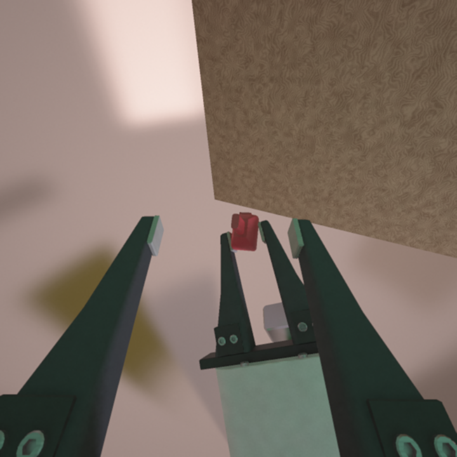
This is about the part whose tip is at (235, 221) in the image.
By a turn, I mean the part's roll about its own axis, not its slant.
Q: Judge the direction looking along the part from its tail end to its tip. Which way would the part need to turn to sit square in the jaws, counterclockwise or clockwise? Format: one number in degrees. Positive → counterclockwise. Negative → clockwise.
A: -19.8
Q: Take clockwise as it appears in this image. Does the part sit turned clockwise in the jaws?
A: yes
